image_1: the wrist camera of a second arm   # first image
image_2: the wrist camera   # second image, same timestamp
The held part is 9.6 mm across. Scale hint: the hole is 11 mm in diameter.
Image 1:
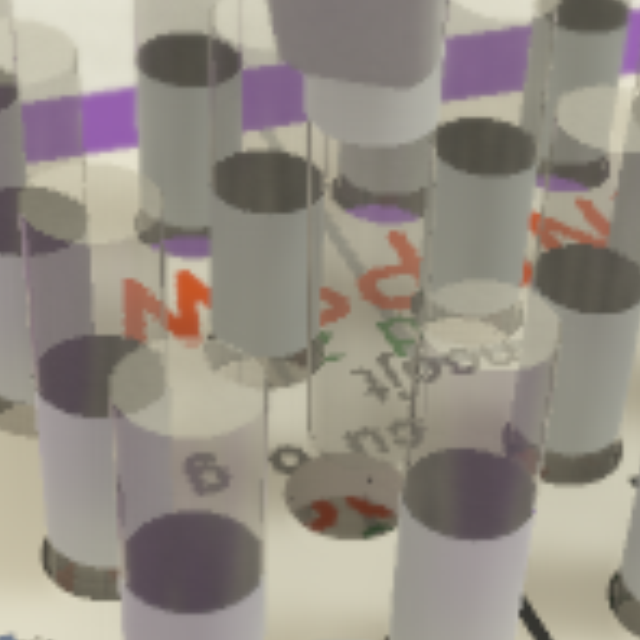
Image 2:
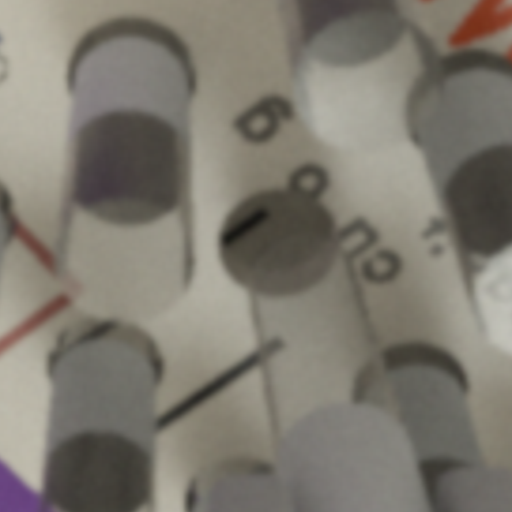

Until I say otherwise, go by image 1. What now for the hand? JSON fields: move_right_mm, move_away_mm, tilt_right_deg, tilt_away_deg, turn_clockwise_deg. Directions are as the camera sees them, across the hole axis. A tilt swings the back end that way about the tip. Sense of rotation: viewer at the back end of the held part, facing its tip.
{"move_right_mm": -1.1, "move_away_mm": -1.4, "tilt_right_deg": 2, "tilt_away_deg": -2, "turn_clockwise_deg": 0}
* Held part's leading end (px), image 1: [366, 437]
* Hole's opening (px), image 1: [349, 495]
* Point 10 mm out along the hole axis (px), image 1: [355, 404]
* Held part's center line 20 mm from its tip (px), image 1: [370, 232]
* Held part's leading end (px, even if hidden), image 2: [300, 278]
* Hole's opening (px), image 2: [278, 243]
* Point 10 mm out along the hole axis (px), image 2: [285, 298]
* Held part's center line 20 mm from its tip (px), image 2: [327, 391]
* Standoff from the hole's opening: 5.2 mm
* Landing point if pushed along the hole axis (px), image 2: [296, 250]
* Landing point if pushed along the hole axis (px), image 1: [362, 484]
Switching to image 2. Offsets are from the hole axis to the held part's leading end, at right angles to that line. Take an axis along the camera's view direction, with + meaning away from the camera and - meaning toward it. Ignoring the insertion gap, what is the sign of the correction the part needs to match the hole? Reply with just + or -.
-
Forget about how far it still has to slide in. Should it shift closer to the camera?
Yes
